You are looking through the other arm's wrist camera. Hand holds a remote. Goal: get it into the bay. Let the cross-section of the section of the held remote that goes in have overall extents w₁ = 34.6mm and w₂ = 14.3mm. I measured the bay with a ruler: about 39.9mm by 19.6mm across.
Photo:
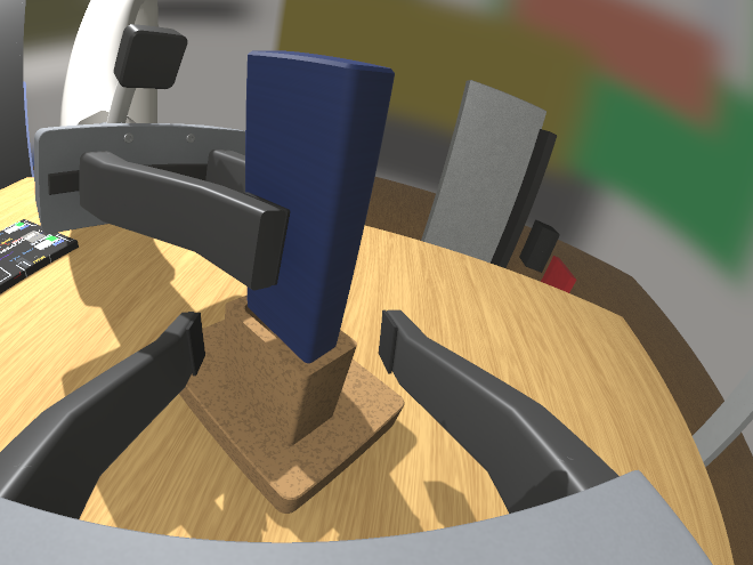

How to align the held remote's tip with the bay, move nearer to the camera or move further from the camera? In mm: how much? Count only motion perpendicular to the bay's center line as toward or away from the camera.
14 mm further
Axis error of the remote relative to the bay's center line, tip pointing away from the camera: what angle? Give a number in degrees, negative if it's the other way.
8
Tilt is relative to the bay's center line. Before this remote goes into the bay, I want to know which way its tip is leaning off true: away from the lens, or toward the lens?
Away from the lens
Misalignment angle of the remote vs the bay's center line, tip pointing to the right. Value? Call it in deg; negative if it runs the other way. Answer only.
3
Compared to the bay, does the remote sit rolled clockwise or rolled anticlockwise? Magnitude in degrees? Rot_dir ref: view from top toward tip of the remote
2° clockwise
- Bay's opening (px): [289, 323]
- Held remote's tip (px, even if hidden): [289, 325]
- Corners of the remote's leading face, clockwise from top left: [248, 306], [275, 293], [334, 346], [307, 364]
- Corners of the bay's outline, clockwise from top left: [240, 306], [275, 292], [341, 341], [305, 362]
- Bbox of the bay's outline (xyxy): [240, 292, 341, 362]
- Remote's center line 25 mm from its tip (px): [295, 269]
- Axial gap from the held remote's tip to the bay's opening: 10 mm
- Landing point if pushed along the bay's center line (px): [286, 346]
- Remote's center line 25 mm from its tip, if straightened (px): [299, 263]
